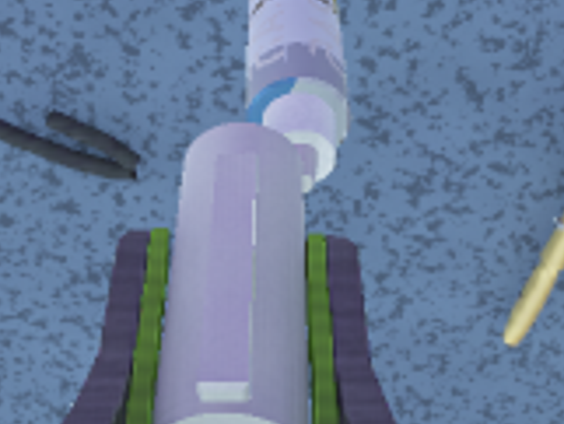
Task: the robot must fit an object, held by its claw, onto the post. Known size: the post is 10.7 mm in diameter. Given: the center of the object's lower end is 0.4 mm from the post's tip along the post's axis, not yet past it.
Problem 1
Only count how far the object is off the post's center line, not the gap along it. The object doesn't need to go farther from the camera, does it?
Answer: Yes, it does.

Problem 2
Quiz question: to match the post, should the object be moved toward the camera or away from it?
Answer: Away from it

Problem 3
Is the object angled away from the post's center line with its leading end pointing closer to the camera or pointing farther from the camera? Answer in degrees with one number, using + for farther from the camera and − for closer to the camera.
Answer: -1

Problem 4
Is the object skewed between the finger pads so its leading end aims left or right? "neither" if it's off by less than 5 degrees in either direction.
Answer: neither
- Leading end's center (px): (243, 167)
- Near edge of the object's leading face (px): (241, 120)
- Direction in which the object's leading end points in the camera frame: [0.04, -0.50, 0.86]
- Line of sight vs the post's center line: 41 degrees
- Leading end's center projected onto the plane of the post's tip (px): (243, 165)
